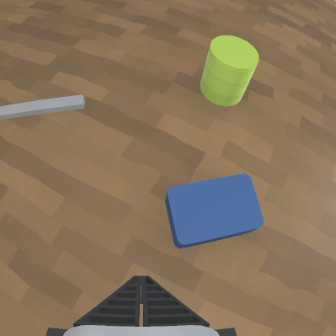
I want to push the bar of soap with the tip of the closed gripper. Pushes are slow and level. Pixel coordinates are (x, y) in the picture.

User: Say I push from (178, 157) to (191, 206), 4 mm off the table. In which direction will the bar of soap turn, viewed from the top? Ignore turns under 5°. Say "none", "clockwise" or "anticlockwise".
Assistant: anticlockwise
